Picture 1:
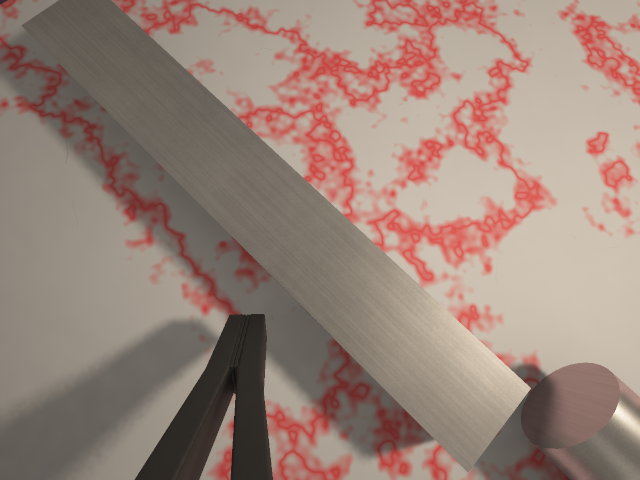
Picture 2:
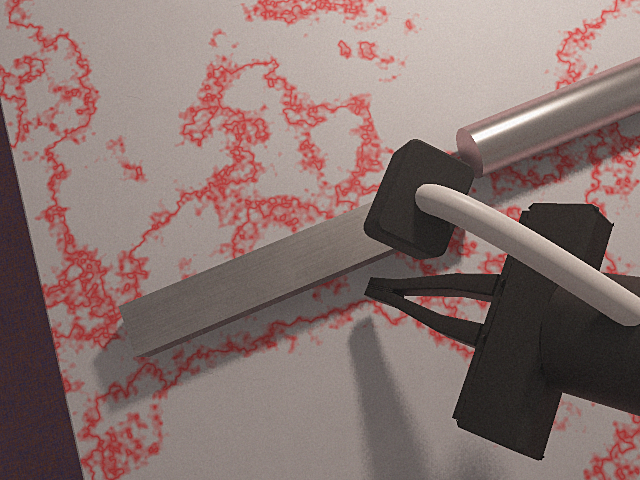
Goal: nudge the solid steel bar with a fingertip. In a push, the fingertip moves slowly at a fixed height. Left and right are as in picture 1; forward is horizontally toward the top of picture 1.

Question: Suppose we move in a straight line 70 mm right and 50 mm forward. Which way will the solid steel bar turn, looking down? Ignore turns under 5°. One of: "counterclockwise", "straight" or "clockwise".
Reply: counterclockwise

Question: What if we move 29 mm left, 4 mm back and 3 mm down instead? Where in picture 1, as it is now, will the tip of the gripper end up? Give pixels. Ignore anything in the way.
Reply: [178, 336]

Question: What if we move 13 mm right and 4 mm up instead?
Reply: [278, 327]

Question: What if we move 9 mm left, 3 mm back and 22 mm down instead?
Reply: [237, 331]

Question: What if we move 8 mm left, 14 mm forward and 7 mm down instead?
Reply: [234, 293]

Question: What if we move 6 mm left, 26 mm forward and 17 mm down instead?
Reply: [245, 269]
